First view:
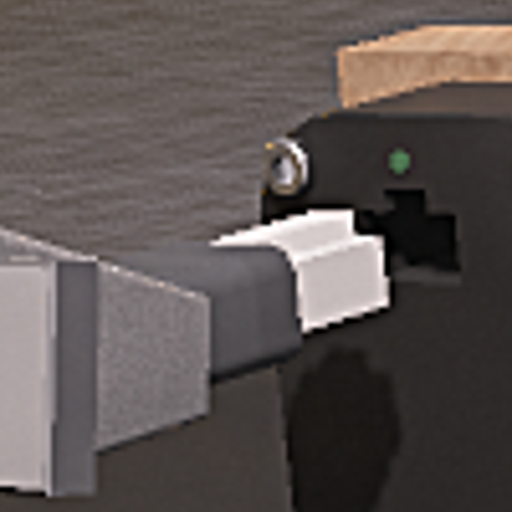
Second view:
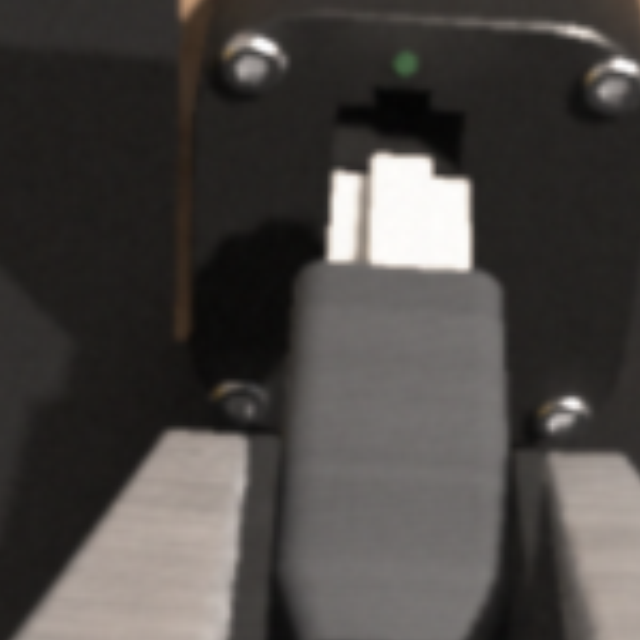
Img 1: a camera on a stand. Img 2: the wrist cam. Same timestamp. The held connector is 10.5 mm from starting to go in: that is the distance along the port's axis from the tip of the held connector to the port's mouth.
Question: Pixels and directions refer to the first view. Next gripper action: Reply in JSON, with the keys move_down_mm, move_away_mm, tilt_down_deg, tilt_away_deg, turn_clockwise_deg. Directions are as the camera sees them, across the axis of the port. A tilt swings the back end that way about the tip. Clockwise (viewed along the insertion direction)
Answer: {"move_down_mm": 0.0, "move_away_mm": 0.1, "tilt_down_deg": 0, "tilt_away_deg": 0, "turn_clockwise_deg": 0}
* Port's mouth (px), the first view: [410, 247]
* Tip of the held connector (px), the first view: [340, 268]
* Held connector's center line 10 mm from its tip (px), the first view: [271, 289]
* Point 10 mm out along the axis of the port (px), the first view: [343, 267]
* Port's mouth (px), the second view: [398, 138]
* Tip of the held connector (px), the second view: [398, 205]
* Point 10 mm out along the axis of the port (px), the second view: [398, 202]
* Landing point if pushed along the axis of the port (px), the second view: [399, 137]
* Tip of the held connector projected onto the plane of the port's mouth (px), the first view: [410, 247]
